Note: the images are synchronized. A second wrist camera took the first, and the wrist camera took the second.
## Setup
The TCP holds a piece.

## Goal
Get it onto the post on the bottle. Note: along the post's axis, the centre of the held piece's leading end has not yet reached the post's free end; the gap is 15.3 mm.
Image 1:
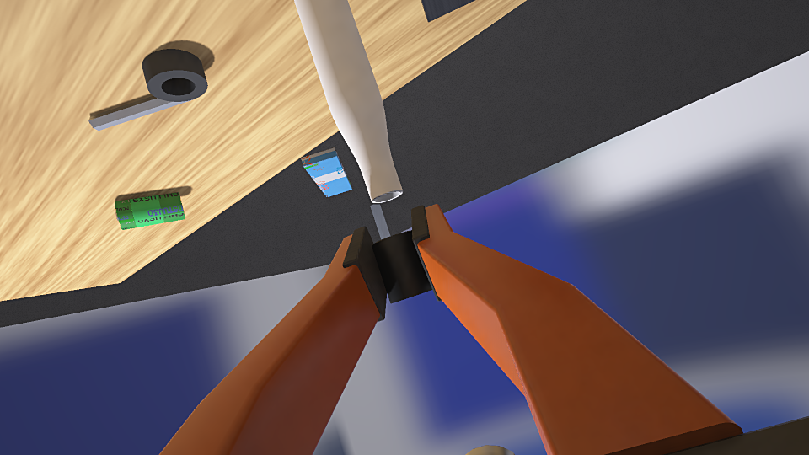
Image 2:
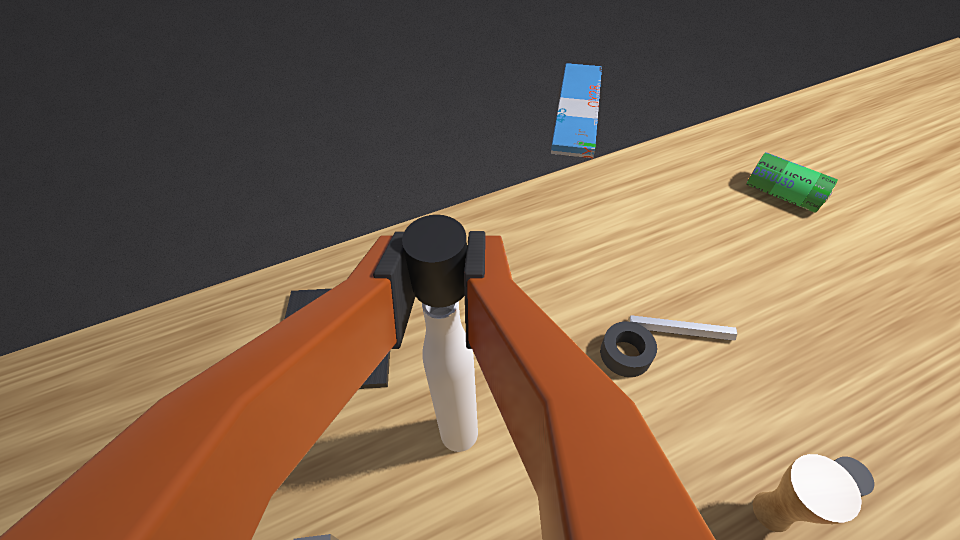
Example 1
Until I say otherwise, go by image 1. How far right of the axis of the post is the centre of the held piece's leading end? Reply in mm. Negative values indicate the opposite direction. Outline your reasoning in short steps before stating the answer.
Leading end at (394, 238), post at (387, 197)
Gap along the axis ≈ 15.3 mm
Pushed straight on, it lands at (380, 196)
Its miss has a component of 6.3 px left
Scale that way ≈ 2.83 px/mm
Offset = 6.3 / 2.83 = 2.2 mm
Answer: -2.2
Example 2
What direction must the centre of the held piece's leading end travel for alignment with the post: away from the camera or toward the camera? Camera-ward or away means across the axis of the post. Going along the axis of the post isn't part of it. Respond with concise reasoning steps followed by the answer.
Image 1: leading end at (394, 238), post at (387, 197)
Image 2: leading end at (440, 284), post at (440, 302)
Let g be the gap along the axis, d the offset away from image 1's camera, and s the offset to the right in image 1
s ≈ -2.2 mm
In image 1 it looks 14.0 mm out along the axis: 0.97 g + 0.23 d = 14.0
In image 2 it looks 5.3 mm out along the axis: 0.57 g + 0.78 d + 0.27 s = 5.3
Solving: g = 15.3 mm, d = -3.6 mm
Answer: away
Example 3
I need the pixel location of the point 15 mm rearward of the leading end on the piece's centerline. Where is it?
(408, 279)
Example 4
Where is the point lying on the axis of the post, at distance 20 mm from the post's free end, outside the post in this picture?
(405, 249)
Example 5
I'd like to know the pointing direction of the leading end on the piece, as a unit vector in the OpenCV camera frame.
[-0.32, -0.94, 0.15]
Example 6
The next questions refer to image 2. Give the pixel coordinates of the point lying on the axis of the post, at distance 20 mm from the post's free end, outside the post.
(434, 264)
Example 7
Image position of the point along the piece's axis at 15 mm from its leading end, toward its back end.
(436, 251)
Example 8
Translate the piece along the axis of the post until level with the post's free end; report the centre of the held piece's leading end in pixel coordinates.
(444, 312)
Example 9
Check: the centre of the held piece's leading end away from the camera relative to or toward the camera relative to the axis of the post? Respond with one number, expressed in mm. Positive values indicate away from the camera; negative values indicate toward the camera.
-4.0
